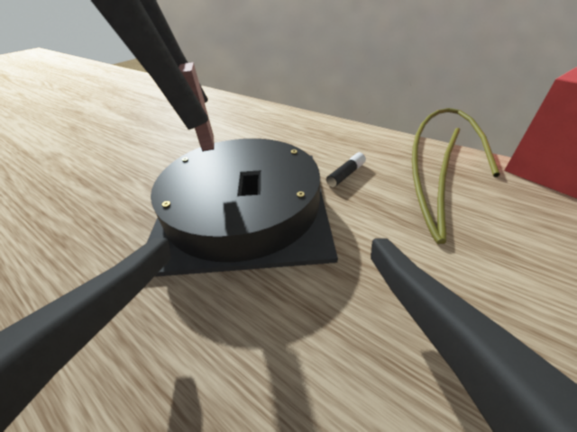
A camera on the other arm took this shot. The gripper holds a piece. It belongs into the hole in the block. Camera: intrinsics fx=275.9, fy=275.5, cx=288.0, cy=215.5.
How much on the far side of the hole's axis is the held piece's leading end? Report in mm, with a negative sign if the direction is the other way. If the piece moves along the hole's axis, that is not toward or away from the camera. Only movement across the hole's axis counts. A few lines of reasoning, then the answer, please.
Tip at (208, 143), hole at (249, 182)
Gap along the axis ≈ 23.2 mm
Pushed straight in, it lands at (216, 174)
Its miss has a component of 13.9 px away from the camera
Scale that way ≈ 0.82 px/mm
Offset = 13.9 / 0.82 = 17.0 mm
Answer: +17.0
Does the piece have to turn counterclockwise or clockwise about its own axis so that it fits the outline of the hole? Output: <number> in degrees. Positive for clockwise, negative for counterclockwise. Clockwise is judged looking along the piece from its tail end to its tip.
+9
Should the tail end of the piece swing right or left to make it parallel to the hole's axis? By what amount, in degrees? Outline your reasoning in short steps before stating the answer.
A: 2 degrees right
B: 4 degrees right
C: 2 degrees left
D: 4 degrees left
Tip at (208, 143)
30 mm back along its center line: (193, 94)
If it were straight, that would be at (195, 94)
The difference has a component of 2.0 px left
At about 1.83 px/mm, that's 2.0 / 1.83 = 1.1 mm
Its tail end leans asin(1.1 / 30) = 2° that way, so its tip points right
Answer: A
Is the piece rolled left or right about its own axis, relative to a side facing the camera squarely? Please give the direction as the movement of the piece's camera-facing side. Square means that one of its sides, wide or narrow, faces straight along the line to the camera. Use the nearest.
Left
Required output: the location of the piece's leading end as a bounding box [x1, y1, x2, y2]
[202, 136, 214, 152]
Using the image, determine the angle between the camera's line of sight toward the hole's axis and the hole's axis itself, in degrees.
56
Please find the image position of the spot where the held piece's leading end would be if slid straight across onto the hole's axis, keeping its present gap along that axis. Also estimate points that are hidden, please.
(244, 150)
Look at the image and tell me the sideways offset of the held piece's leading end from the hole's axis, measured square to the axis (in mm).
26.5
